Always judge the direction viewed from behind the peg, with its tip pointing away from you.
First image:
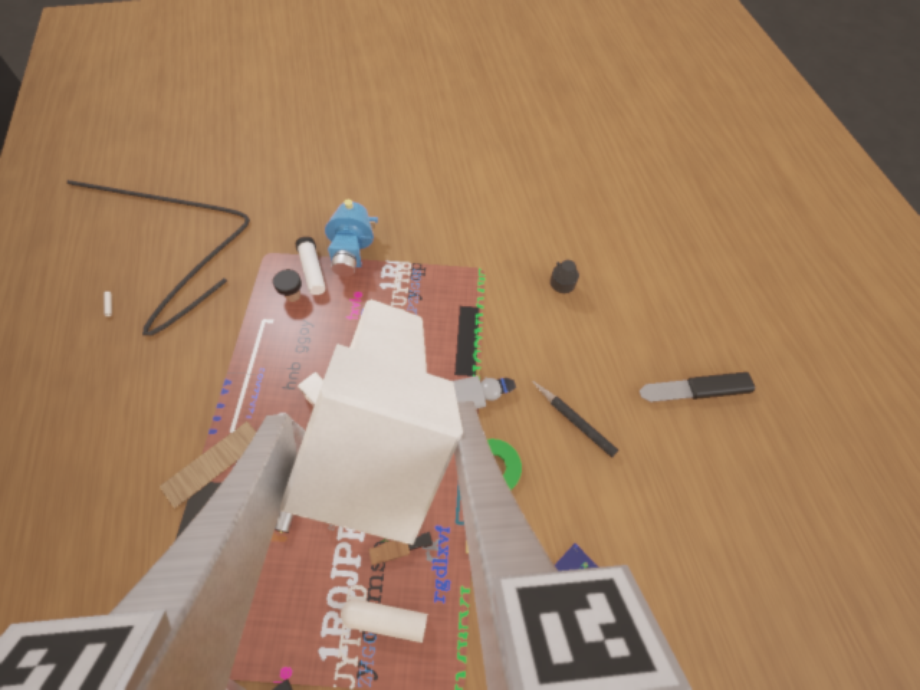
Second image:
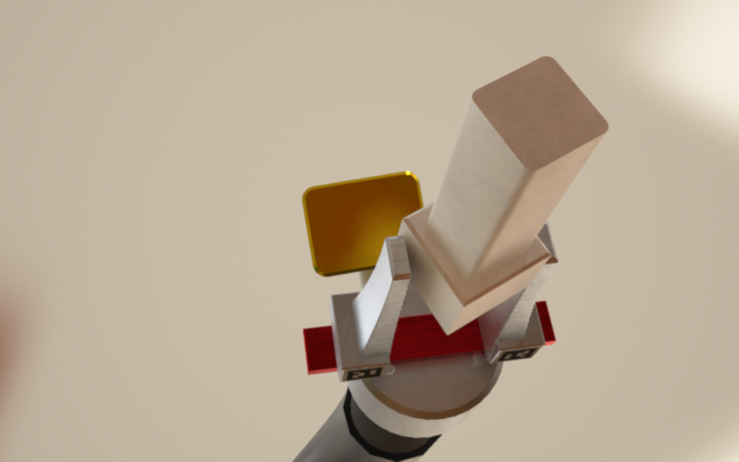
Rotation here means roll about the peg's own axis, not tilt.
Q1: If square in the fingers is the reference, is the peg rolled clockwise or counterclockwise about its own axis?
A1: Clockwise
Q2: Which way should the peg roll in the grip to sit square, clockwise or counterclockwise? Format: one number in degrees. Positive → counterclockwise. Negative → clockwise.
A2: 24
